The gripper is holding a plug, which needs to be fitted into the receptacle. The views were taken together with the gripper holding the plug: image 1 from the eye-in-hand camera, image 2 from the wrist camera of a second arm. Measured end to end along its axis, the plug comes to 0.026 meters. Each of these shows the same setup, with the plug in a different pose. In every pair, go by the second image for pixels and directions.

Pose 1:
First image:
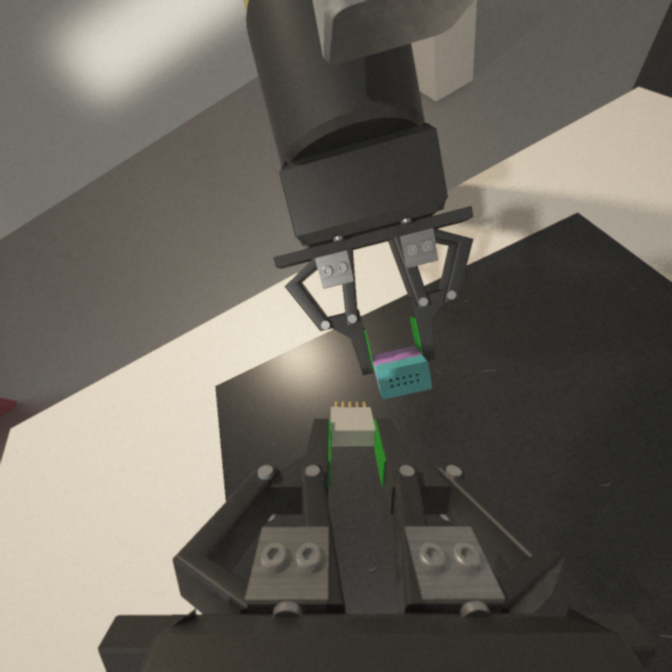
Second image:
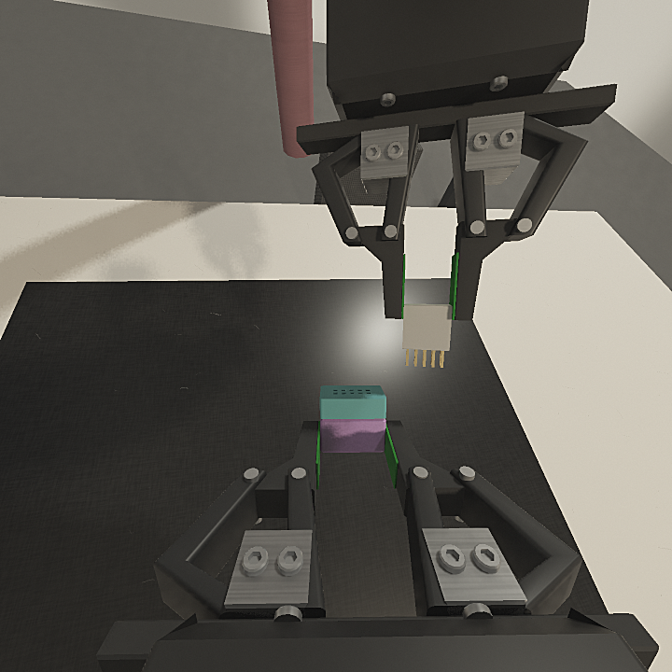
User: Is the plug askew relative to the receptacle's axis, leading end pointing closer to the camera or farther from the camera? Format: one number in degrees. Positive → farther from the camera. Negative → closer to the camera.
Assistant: 0.8
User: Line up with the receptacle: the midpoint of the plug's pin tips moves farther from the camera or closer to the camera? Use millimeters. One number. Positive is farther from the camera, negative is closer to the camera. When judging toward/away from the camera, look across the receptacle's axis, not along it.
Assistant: -7
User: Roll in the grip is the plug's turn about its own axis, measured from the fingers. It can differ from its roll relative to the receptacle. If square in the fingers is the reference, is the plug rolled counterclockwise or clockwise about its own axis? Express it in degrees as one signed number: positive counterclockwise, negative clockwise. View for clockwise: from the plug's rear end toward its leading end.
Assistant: 0.0
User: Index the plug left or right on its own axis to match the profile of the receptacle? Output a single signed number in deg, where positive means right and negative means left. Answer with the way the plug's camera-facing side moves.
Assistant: 14.2

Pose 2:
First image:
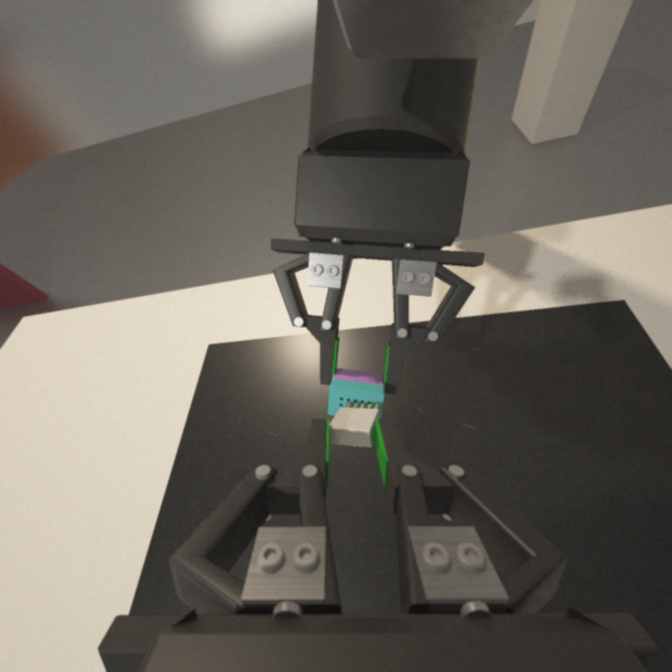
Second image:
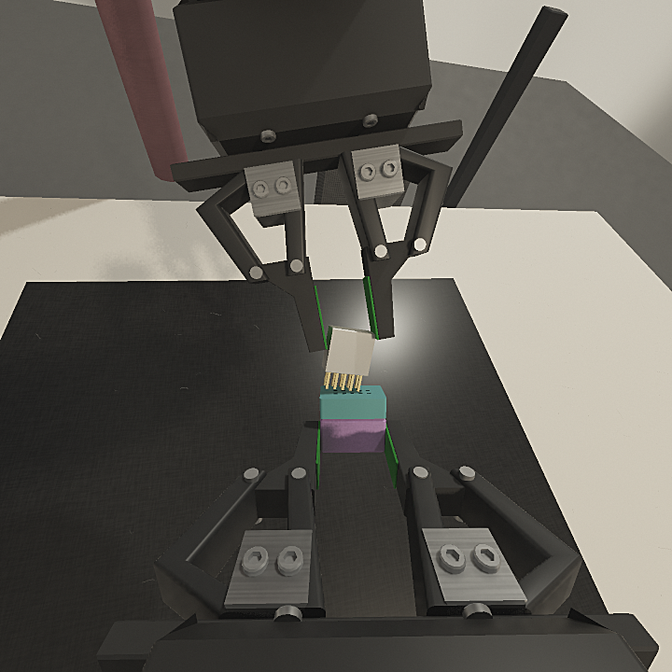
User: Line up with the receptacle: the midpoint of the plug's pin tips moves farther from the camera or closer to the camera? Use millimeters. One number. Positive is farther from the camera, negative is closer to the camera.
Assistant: 0
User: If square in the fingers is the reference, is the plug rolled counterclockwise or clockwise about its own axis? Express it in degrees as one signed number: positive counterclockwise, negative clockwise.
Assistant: 8.9
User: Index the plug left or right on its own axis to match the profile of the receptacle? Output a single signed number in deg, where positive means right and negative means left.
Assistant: -12.6

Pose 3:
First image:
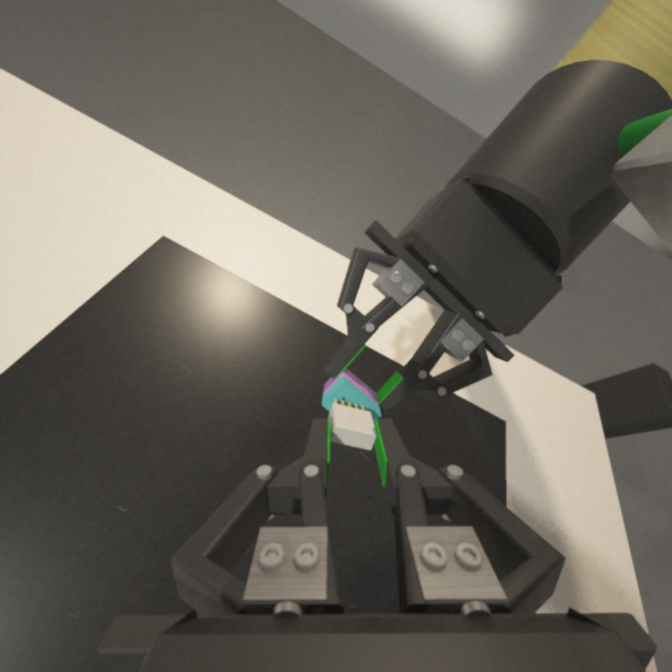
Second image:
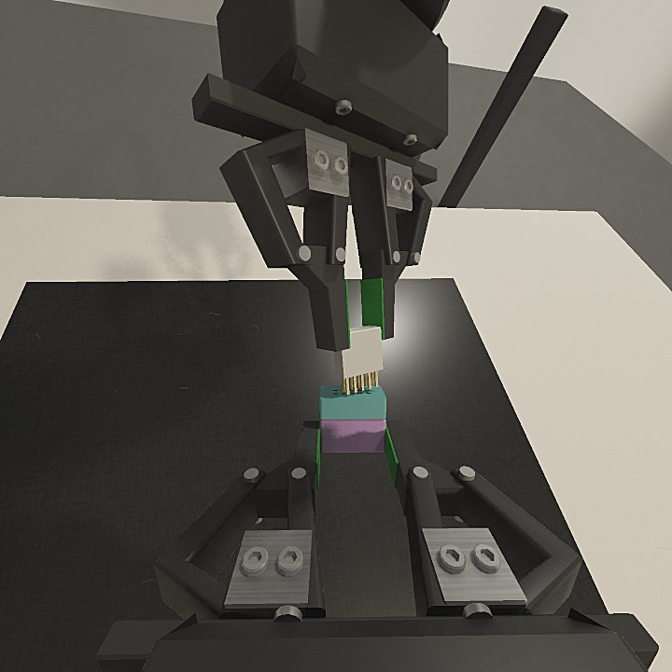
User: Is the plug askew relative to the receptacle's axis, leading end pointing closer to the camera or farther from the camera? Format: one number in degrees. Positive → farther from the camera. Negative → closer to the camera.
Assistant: 2.3
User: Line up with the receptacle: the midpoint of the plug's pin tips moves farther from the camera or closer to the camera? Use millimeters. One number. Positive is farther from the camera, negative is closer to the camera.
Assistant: 1
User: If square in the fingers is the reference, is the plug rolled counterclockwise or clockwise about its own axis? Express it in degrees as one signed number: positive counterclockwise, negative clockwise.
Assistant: -16.4
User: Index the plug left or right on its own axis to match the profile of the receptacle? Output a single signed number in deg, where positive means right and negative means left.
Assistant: -24.8

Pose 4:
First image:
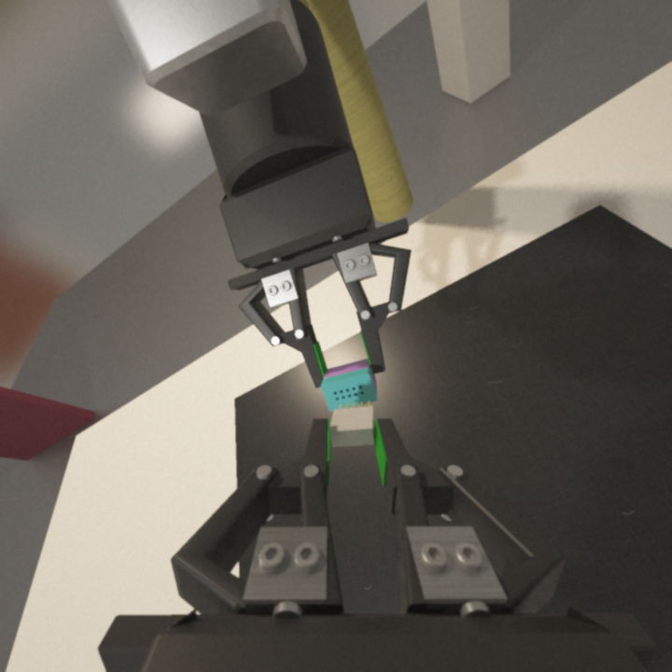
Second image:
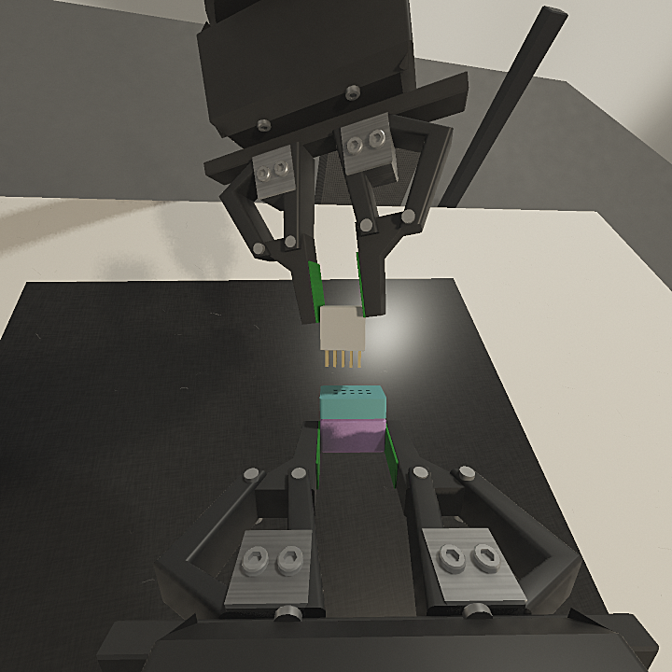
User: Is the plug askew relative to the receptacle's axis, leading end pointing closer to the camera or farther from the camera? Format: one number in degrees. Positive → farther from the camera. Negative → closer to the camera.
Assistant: 0.0
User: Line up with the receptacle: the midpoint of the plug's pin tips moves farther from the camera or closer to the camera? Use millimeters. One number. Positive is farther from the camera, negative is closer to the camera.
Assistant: -3
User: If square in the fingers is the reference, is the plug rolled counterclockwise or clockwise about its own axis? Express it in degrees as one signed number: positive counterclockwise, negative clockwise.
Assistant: 10.5
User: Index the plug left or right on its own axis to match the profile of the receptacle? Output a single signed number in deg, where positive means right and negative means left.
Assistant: 8.0
